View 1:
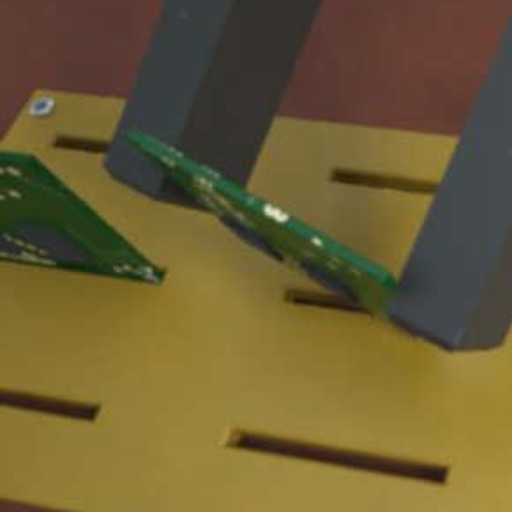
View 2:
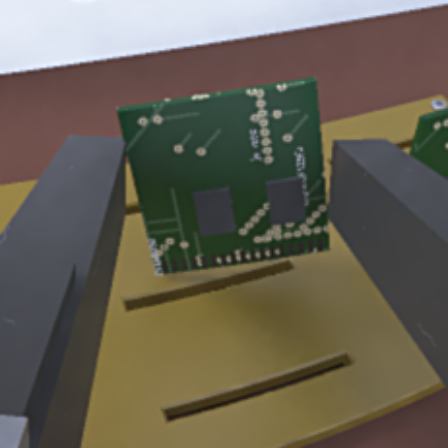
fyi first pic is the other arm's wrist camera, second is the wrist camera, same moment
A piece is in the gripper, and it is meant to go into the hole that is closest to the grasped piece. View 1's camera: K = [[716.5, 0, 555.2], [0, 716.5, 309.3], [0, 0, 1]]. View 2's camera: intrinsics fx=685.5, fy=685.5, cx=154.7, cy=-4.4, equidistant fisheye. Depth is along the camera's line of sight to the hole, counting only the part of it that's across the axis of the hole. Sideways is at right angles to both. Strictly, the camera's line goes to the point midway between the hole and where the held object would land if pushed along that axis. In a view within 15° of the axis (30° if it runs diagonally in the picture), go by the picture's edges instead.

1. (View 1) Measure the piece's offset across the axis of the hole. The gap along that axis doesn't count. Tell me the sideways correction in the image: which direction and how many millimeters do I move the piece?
Right, 4.5 mm
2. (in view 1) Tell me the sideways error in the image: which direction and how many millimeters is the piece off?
Left, 4.5 mm
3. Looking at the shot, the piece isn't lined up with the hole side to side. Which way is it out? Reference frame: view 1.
Left
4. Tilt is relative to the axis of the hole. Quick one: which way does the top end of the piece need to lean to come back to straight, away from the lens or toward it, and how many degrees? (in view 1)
Away from the lens, 14°
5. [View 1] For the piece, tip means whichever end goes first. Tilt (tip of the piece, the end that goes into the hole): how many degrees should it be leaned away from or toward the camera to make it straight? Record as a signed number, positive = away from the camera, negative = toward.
-14°
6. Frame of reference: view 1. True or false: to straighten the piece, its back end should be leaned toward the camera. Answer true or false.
false
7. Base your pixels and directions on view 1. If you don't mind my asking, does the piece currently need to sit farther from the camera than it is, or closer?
closer
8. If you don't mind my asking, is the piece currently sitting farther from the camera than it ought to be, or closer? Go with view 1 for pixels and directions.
farther
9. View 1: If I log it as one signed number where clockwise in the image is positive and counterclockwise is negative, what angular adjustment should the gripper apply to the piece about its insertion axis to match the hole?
-19°
